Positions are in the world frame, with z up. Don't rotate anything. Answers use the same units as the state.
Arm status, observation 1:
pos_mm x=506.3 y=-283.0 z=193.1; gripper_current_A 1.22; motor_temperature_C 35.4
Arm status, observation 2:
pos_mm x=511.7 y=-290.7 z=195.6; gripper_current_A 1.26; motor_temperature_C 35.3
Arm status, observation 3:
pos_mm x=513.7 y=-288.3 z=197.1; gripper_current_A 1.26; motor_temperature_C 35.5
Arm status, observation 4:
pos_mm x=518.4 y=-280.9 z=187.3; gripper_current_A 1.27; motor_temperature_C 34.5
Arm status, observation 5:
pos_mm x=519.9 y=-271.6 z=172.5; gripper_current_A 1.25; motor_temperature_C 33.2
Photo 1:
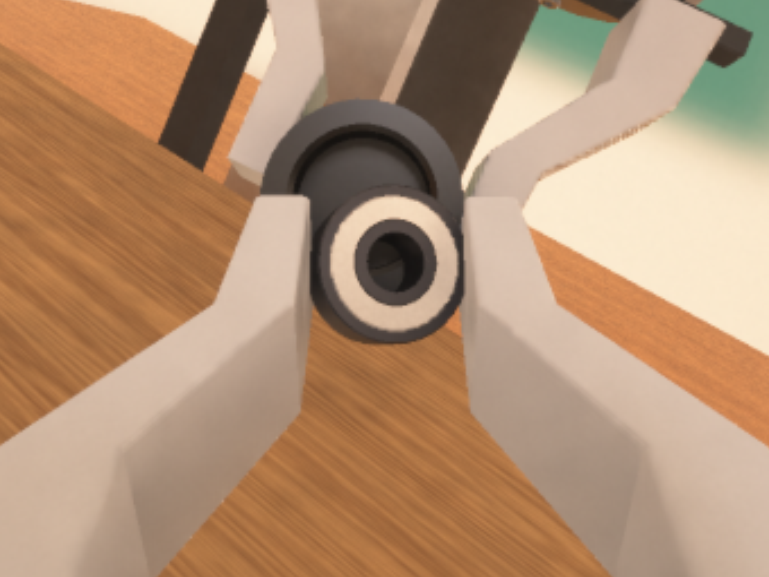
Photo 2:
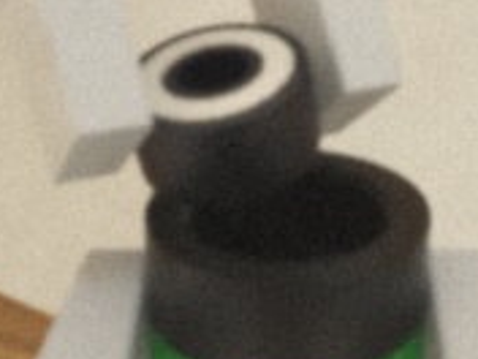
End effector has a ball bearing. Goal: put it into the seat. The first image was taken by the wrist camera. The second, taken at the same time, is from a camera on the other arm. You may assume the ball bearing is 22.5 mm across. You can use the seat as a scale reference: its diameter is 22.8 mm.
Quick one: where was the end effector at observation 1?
x=506.3 y=-283.0 z=193.1
